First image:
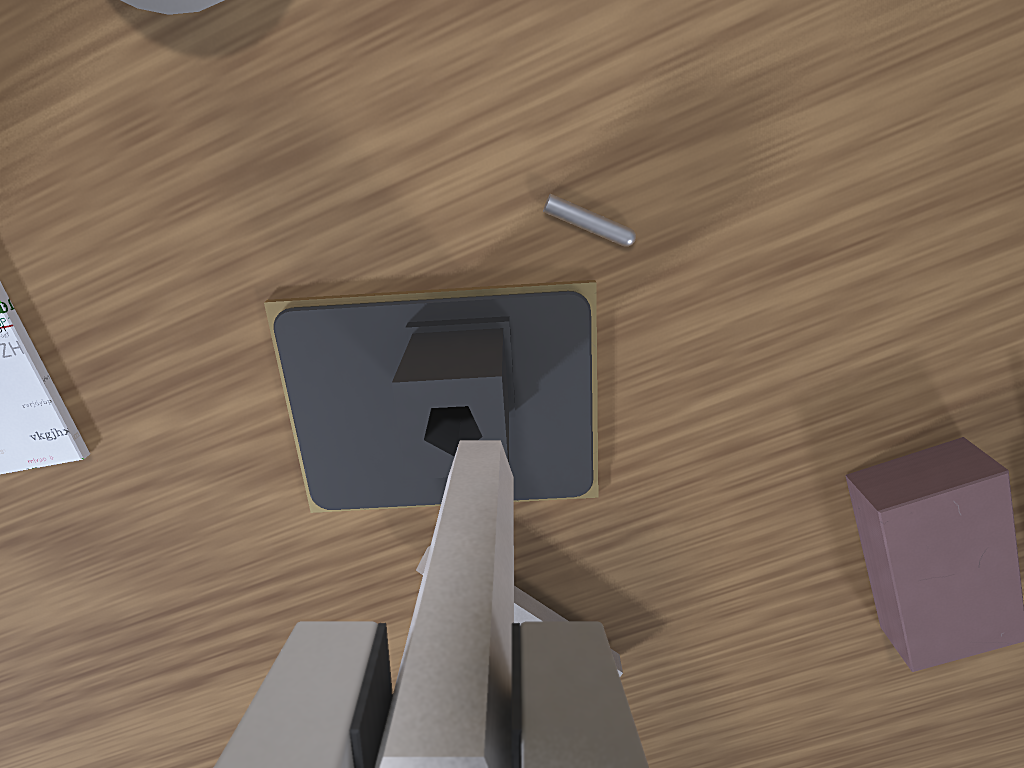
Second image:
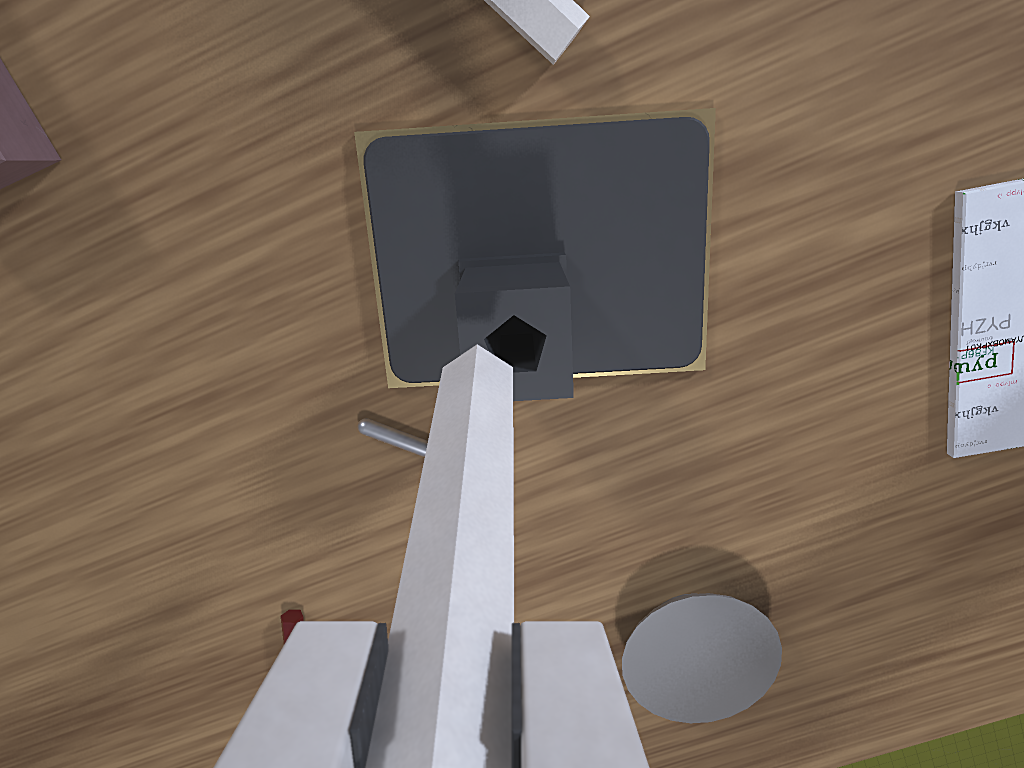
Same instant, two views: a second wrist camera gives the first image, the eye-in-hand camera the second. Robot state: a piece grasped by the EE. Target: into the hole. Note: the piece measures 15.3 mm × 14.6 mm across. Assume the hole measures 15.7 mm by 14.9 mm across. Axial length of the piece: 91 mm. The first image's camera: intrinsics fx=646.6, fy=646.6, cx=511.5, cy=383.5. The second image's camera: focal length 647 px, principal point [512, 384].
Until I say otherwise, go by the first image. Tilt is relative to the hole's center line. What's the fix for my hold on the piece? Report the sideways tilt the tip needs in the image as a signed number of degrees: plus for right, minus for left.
-2°

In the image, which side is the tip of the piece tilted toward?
Right
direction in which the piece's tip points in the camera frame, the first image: [0.00, -0.24, 0.97]
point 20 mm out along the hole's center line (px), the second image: [516, 372]
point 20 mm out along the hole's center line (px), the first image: [445, 469]

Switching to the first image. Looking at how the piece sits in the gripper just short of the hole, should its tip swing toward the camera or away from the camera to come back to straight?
Its tip should swing 10° toward the camera.

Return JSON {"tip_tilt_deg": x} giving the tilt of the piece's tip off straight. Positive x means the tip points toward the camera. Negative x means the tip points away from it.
{"tip_tilt_deg": -10}
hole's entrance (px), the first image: [452, 429]

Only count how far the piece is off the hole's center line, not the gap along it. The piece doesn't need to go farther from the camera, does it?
Yes, it does.

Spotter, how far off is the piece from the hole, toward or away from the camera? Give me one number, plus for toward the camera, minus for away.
+2.2 mm
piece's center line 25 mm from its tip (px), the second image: [472, 441]
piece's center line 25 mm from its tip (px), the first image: [474, 513]
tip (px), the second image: [478, 377]
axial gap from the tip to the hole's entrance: 20.6 mm
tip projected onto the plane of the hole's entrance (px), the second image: [482, 350]

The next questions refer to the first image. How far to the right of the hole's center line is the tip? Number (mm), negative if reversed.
8.2

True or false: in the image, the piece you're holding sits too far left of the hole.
False
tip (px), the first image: [480, 467]
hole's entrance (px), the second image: [515, 347]
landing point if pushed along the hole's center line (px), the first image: [483, 426]

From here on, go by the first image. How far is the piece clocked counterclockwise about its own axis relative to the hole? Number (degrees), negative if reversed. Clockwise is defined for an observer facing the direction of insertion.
-4
